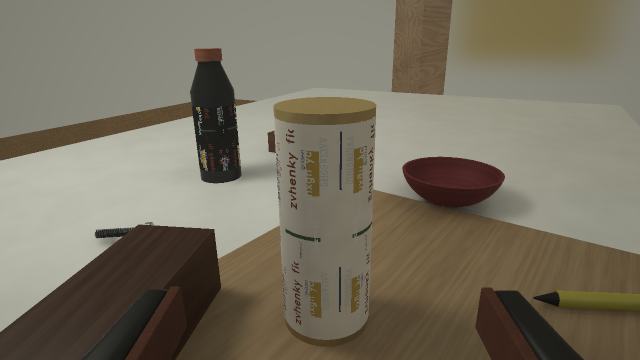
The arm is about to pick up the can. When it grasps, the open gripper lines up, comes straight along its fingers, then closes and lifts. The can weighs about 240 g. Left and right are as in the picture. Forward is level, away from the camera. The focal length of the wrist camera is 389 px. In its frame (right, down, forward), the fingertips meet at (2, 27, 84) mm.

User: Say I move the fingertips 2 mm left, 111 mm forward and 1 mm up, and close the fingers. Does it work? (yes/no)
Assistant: no
